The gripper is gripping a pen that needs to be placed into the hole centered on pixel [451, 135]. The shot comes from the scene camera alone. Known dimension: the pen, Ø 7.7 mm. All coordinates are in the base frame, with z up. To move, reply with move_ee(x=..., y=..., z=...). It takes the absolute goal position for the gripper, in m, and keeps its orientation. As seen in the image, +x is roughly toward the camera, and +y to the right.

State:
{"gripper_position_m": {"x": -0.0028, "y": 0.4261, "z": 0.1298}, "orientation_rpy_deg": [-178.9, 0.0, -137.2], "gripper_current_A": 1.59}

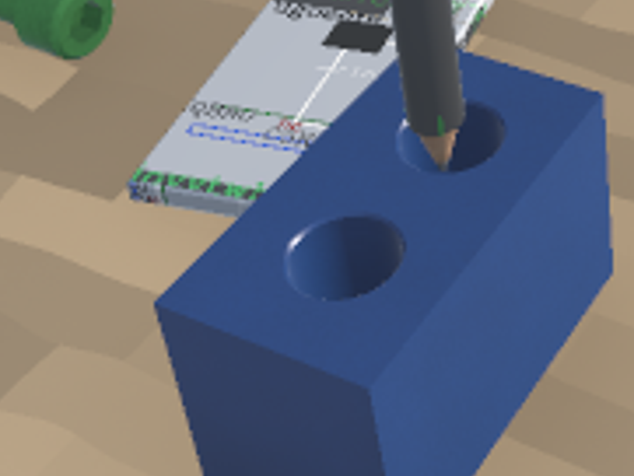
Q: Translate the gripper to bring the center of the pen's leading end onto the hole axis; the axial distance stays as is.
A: move_ee(x=-0.0140, y=0.4266, z=0.1298)
